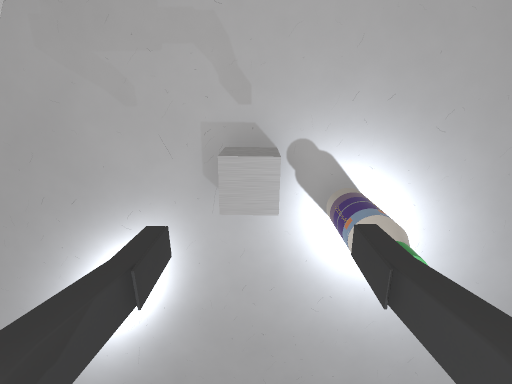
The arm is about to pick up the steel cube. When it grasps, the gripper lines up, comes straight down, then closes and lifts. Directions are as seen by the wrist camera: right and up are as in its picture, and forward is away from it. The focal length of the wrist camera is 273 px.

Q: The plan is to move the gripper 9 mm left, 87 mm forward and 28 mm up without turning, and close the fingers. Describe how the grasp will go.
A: The fingers miss it, and close on air.

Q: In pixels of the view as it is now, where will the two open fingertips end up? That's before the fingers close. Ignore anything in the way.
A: [193, 186] and [301, 184]

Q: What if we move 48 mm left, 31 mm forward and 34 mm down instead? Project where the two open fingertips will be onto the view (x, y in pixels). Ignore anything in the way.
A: [104, 289] and [250, 288]

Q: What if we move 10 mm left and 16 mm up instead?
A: [147, 206] and [329, 205]

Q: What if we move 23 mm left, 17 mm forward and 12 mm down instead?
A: [136, 259] and [297, 258]

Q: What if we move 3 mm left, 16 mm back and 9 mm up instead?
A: [150, 226] and [359, 224]

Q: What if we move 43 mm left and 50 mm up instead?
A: [77, 134] and [258, 131]

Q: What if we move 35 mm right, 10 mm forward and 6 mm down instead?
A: [246, 249] and [416, 248]
